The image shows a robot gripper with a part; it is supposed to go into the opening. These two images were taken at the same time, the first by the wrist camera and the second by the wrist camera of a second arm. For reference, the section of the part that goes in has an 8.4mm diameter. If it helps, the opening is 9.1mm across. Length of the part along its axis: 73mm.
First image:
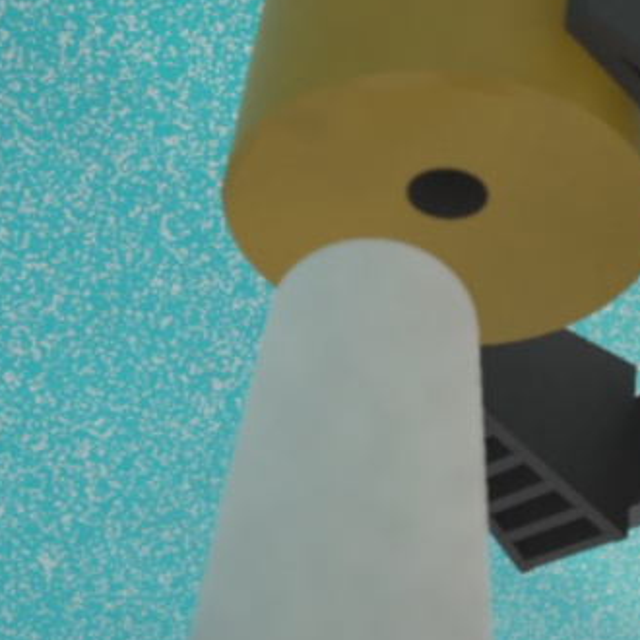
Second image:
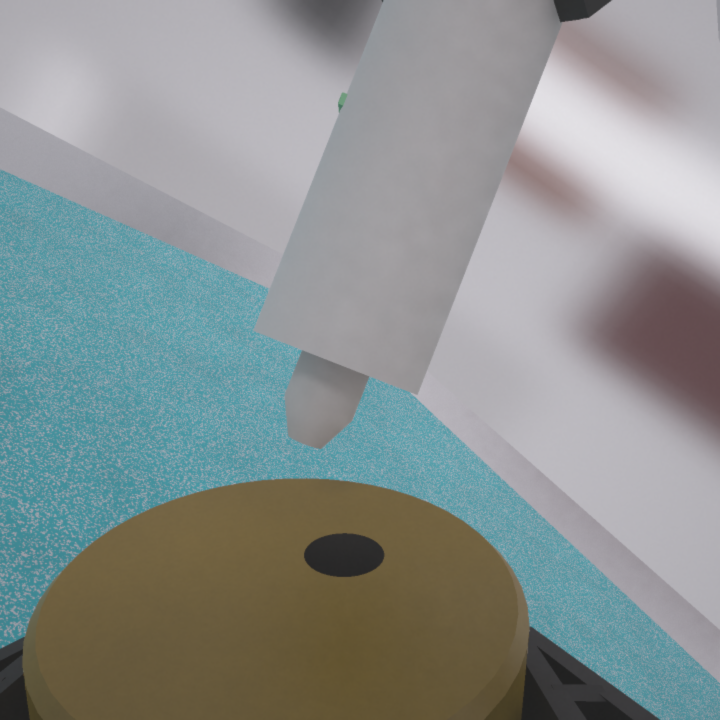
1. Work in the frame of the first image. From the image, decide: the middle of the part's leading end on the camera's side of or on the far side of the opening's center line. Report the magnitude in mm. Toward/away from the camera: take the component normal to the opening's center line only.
far side, 0.9 mm
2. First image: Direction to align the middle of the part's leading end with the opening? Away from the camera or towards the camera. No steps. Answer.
towards
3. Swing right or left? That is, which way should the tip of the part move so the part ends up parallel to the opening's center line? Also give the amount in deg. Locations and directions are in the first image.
right, 1°
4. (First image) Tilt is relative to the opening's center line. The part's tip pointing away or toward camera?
away
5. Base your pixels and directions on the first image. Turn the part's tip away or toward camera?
toward
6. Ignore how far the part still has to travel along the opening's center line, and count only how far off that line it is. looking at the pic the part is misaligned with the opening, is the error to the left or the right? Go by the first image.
to the left
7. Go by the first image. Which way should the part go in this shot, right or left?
It should go right.
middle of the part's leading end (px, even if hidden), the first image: (377, 280)
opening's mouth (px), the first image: (447, 194)
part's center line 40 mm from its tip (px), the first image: (350, 553)
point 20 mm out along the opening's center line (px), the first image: (435, 352)
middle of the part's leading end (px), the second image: (304, 441)
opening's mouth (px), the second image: (344, 553)
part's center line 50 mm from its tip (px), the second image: (461, 42)
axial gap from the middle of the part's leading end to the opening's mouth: 11.6 mm
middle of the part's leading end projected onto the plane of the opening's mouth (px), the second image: (305, 532)
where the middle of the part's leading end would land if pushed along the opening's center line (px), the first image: (387, 193)
